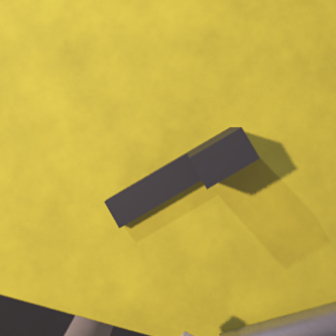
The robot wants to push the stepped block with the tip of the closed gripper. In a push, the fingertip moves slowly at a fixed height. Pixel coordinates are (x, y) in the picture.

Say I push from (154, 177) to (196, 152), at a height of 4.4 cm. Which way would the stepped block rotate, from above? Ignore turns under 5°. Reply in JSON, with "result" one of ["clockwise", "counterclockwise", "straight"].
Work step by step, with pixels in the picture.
In the picture, it goes mostly right.
The center of mass is at (200, 164). Projected to the push's height, it's at (202, 168).
The push's line passes above the center of mass.
Pushing right, above the center of mass, turns it clockwise.
Answer: {"result": "clockwise"}
